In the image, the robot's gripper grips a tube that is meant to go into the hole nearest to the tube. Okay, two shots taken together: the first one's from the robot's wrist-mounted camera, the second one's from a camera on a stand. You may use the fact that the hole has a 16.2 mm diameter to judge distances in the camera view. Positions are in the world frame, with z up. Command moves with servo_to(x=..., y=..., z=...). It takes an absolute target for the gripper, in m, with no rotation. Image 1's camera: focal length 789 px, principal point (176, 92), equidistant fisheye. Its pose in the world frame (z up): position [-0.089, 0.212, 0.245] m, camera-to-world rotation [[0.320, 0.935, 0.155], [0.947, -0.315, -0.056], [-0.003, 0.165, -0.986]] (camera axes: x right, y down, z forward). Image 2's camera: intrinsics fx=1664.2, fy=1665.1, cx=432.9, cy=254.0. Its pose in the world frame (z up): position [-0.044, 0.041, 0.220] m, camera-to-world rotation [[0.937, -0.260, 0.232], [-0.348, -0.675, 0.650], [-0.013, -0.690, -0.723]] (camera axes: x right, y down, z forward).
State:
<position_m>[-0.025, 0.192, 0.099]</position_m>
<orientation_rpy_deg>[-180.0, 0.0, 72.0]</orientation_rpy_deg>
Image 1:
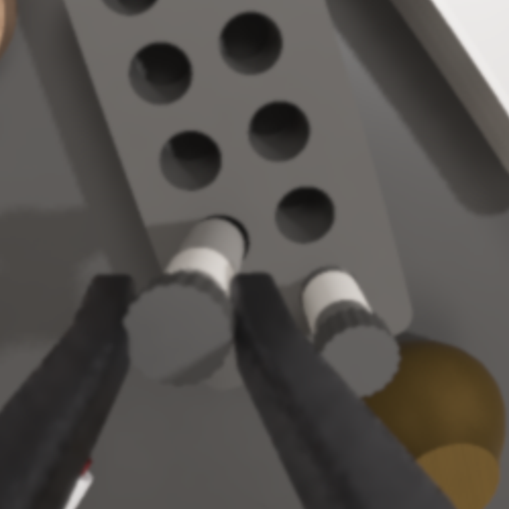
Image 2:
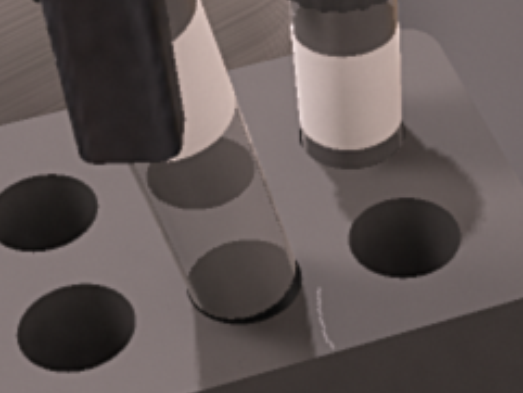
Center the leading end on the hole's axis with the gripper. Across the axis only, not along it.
servo_to(x=-0.025, y=0.193, z=0.099)
